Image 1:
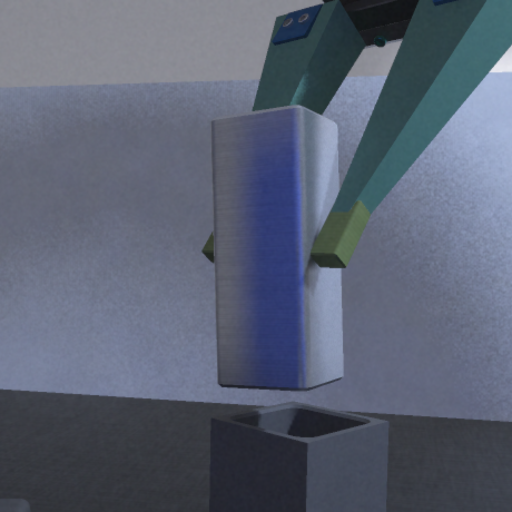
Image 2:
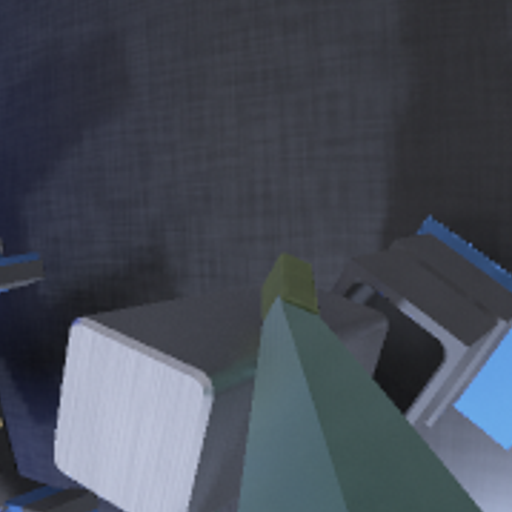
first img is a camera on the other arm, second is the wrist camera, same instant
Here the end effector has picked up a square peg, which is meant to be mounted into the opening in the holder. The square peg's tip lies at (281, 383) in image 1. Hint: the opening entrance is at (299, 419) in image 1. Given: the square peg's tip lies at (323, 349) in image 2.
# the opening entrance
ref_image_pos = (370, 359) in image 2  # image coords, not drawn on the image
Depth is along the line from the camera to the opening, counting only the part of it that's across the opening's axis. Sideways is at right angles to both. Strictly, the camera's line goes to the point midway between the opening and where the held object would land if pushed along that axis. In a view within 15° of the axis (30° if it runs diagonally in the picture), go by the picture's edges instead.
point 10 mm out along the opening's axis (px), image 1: (300, 388)
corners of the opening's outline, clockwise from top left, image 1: (226, 418), (294, 404), (372, 420), (306, 438)
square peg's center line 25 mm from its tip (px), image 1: (279, 302)
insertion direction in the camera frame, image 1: [-0.02, 1.00, 0.06]
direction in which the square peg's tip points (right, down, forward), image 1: [0.03, 1.00, 0.01]
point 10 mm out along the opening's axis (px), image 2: (356, 367)
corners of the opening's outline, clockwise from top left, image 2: (354, 276), (450, 350), (386, 439), (299, 368)
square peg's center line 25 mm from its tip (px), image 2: (278, 366)
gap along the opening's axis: 13.1 mm
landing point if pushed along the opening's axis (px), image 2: (344, 339)
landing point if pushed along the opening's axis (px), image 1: (280, 424)
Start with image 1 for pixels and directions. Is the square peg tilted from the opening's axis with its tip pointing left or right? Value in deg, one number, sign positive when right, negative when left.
2.8
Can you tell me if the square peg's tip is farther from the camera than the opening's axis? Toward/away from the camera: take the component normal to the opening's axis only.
no
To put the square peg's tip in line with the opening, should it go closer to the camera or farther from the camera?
farther
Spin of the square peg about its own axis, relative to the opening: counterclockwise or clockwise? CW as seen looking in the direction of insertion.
counterclockwise
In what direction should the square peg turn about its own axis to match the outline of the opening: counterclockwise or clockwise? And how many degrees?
16.3° clockwise
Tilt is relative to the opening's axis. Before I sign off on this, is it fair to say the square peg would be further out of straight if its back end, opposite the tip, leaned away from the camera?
Yes
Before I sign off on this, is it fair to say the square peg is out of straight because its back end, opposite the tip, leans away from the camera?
Yes
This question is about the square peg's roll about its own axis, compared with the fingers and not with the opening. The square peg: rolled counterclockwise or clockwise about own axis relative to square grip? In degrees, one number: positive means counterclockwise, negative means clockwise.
16.3
